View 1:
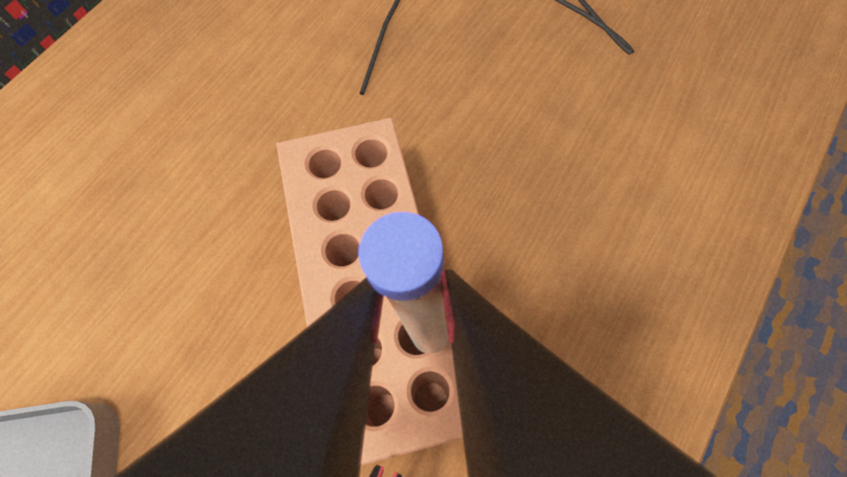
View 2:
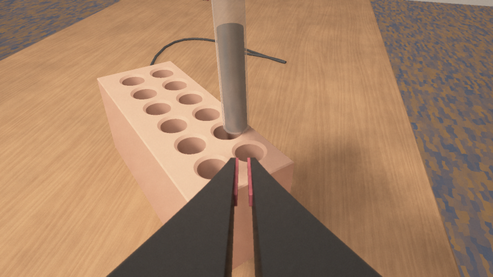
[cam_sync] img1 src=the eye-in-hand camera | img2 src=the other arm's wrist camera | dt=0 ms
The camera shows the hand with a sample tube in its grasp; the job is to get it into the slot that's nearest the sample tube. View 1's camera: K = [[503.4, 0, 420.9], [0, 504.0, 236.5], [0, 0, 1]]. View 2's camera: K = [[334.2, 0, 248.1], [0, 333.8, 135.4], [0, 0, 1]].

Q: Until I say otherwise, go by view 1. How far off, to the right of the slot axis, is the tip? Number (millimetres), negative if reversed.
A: 6.5

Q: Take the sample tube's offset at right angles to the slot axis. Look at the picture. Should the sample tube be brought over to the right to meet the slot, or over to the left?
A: left

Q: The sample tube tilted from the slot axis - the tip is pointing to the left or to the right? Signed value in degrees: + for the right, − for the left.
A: 3.5

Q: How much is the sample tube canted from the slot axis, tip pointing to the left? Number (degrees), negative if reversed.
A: -3.5

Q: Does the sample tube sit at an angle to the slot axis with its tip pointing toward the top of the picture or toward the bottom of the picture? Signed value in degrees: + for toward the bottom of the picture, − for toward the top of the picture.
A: -0.9
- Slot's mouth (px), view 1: (416, 335)
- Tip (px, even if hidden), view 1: (430, 335)
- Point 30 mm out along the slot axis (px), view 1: (414, 321)
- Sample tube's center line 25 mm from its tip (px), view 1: (426, 325)
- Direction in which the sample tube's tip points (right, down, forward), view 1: [0.08, 0.35, 0.93]
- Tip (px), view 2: (236, 127)
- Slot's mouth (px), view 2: (226, 130)
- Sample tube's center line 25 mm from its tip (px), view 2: (234, 94)
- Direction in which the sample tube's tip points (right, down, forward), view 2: [0.03, 0.78, 0.62]
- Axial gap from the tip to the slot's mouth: 0.6 mm
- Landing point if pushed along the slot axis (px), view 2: (236, 128)
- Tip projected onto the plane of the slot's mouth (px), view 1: (430, 335)
